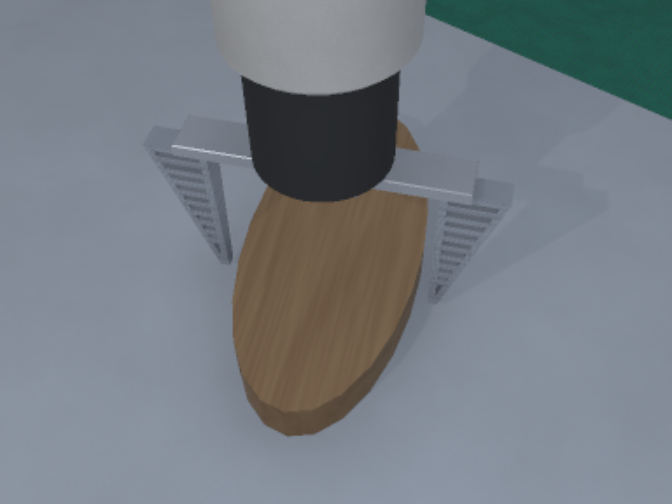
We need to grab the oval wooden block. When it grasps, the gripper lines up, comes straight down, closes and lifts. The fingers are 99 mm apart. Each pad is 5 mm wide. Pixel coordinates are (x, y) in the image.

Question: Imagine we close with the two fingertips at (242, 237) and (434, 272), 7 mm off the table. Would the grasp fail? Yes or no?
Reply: No
